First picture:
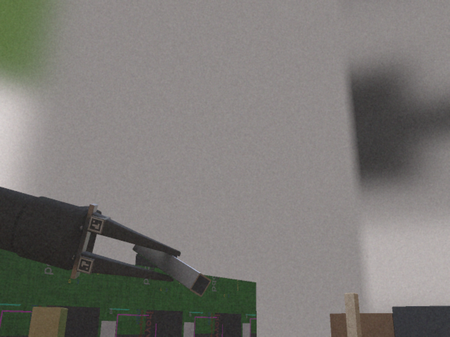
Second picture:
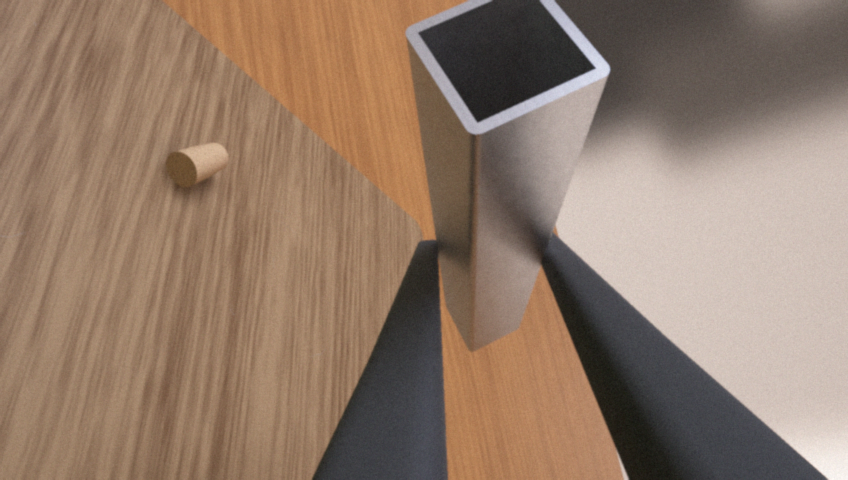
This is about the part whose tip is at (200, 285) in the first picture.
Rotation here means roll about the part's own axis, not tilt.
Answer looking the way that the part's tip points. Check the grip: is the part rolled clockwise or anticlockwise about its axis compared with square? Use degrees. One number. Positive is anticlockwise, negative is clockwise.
22
